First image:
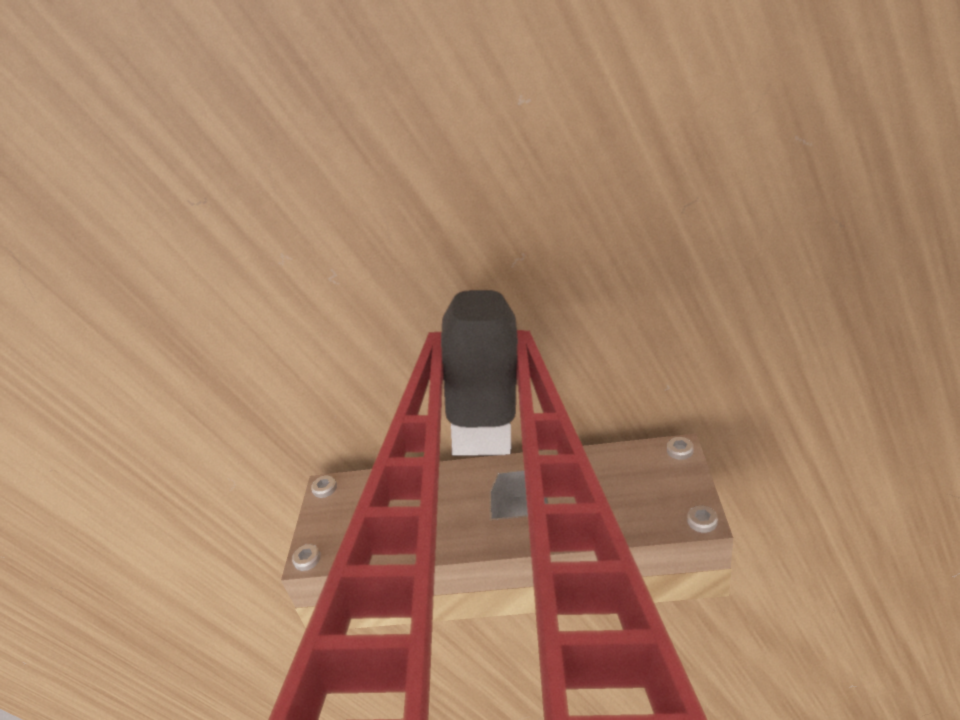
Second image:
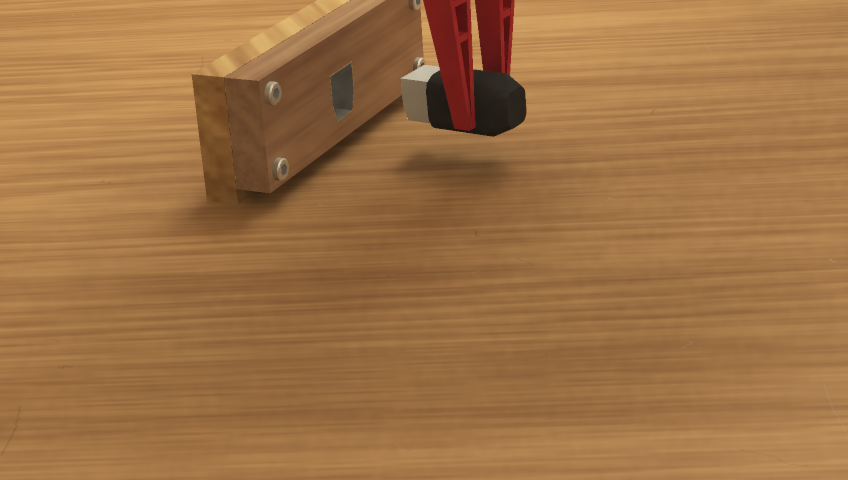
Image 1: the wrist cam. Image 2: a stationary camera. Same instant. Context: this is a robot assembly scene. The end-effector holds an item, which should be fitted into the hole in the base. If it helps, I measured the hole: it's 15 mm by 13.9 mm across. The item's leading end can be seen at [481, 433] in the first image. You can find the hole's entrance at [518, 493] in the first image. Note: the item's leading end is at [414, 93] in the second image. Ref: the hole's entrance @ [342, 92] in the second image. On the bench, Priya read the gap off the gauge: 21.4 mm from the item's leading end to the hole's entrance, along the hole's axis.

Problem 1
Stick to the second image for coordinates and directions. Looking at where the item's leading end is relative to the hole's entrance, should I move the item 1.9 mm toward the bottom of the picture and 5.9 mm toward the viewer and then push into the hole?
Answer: No. Tilt the item's back end 8 deg away from the viewer, pivoting on its tip. Then make that move, and guide it straight in.
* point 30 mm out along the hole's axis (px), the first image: [501, 404]
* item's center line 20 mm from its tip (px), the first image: [479, 368]
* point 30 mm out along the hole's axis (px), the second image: [431, 101]
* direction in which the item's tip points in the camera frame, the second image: [-0.83, -0.16, 0.53]
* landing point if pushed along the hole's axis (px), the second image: [352, 87]
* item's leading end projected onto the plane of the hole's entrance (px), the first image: [494, 494]

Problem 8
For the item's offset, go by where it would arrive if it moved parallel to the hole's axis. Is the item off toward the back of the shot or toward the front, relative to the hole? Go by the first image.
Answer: Toward the back

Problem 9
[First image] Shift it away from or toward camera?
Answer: Toward
